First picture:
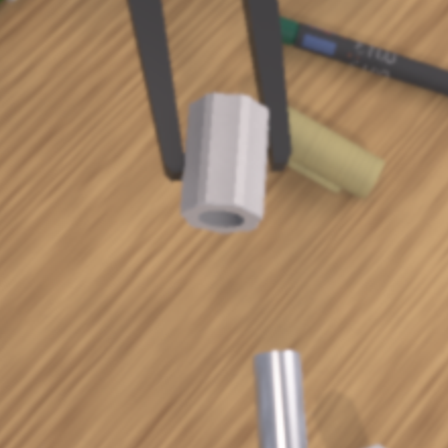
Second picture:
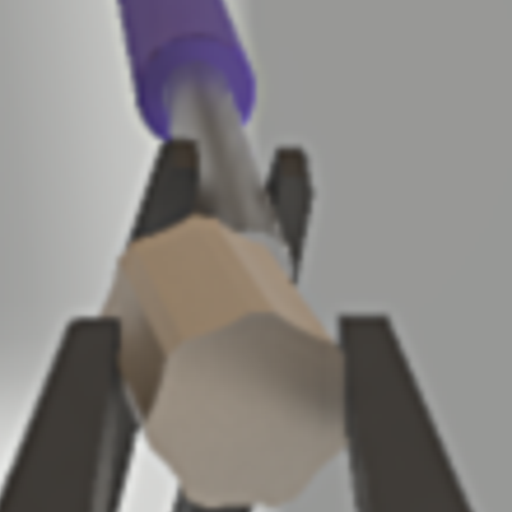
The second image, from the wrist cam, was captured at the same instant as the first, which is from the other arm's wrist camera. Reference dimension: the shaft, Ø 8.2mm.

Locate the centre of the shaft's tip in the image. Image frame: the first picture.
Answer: (276, 356)

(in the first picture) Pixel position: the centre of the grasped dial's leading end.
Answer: (221, 219)

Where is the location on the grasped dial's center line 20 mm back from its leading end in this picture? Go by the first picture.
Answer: (228, 118)

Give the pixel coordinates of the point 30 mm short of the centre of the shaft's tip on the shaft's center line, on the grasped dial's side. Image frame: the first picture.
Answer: (264, 188)

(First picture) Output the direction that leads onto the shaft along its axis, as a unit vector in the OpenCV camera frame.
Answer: [0.07, 0.98, -0.21]

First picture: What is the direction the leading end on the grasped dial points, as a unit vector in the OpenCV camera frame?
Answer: [-0.05, 0.97, -0.23]

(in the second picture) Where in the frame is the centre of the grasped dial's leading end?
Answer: (192, 307)

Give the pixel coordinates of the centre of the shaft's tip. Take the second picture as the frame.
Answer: (248, 273)

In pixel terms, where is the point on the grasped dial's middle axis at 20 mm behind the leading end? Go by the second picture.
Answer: (248, 407)

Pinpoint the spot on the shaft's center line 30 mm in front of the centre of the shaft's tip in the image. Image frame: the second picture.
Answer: (286, 403)

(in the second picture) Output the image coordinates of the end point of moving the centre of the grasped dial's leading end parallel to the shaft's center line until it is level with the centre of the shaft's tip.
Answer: (169, 200)

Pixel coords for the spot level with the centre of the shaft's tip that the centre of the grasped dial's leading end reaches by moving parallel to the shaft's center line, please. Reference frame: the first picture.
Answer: (230, 366)

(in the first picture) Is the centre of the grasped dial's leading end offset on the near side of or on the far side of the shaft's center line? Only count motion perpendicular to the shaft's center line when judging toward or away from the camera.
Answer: far side

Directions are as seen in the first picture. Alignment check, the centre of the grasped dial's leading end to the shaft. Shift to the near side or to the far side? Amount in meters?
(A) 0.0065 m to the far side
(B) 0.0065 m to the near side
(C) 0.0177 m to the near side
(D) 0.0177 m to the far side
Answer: B

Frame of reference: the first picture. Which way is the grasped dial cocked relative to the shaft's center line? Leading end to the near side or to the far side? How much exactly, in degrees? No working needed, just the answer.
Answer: near side, 0.8°

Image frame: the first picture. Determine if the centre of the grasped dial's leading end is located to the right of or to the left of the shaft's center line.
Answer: left

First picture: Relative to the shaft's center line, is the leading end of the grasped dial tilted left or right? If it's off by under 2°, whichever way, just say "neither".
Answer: left
